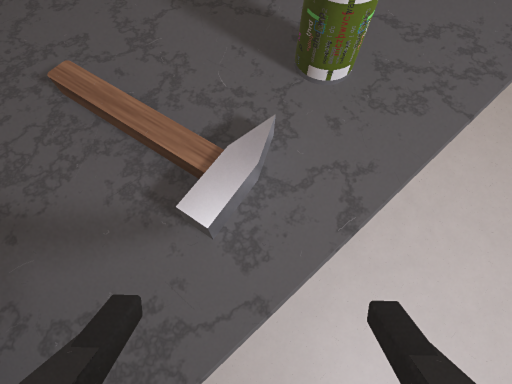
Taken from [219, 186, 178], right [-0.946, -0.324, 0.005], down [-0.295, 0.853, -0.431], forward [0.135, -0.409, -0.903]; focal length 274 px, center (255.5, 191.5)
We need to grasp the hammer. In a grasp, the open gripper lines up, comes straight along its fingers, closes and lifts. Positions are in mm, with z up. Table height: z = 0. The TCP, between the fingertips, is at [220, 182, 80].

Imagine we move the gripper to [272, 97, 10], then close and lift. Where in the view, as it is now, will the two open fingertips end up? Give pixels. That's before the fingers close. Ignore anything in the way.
[173, 164] and [276, 166]

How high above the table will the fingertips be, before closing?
10 mm

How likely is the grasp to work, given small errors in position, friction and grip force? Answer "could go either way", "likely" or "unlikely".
could go either way
